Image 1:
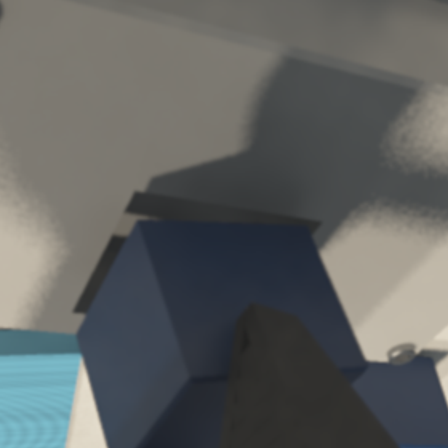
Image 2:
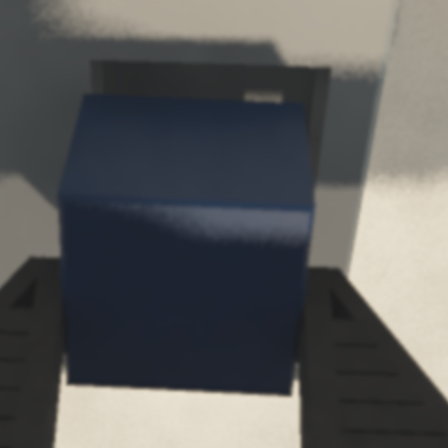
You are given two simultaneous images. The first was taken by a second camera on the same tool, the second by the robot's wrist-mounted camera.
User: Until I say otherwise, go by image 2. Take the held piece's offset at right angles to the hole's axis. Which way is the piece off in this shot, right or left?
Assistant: It's off to the left.

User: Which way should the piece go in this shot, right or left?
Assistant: It should go right.

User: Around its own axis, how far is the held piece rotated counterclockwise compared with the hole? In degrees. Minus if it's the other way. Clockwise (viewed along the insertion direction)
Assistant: 0

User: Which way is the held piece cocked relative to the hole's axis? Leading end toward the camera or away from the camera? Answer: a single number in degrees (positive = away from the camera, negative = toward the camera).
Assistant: 8

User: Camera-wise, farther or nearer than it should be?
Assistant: Farther
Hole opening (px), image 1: (192, 268)
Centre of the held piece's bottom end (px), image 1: (187, 278)
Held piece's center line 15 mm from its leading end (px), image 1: (215, 357)
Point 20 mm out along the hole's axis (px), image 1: (212, 372)
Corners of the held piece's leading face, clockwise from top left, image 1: (138, 218), (301, 224), (225, 324), (79, 328)
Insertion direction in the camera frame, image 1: [-0.16, -0.85, 0.50]
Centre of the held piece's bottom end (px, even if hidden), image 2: (189, 189)
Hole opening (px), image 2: (206, 158)
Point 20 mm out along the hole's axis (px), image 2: (205, 253)
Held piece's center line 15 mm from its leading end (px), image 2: (185, 248)
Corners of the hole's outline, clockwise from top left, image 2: (90, 59), (332, 66), (307, 244), (98, 238)
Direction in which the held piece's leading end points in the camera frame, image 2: [0.05, -0.56, 0.82]
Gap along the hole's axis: 3.9 mm
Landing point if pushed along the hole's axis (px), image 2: (190, 172)
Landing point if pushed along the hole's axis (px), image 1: (183, 258)

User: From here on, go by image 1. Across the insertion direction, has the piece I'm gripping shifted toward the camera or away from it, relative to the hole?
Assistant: It has shifted toward the camera.

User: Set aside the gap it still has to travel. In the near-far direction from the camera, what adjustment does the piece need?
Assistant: Move it farther from the camera.
